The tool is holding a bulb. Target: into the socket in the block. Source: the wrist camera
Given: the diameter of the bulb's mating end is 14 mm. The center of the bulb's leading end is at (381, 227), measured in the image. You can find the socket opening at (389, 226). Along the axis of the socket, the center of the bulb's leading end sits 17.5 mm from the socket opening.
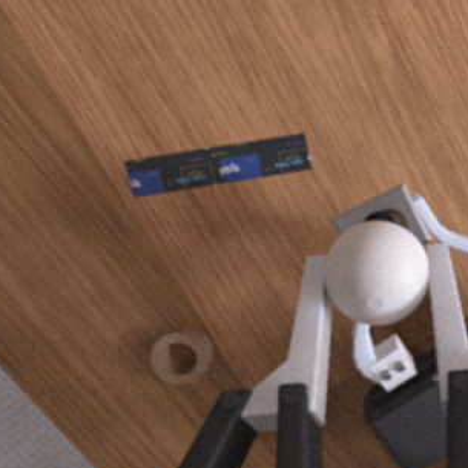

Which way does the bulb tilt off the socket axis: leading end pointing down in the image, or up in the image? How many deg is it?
up, 25°
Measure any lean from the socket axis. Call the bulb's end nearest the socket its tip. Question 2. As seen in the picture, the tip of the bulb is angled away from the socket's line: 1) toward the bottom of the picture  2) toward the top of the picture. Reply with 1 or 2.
2
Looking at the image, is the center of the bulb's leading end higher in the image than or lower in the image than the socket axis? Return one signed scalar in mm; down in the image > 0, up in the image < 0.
0.3
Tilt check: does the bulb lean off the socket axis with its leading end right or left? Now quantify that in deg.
right, 1°
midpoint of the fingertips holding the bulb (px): (378, 261)
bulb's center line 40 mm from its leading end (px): (376, 286)
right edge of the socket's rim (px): (407, 226)
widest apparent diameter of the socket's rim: 36 px
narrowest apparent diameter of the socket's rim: 35 px
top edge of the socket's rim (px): (389, 208)
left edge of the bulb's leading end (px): (362, 227)
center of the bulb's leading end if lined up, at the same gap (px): (389, 226)
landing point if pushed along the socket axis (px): (382, 227)
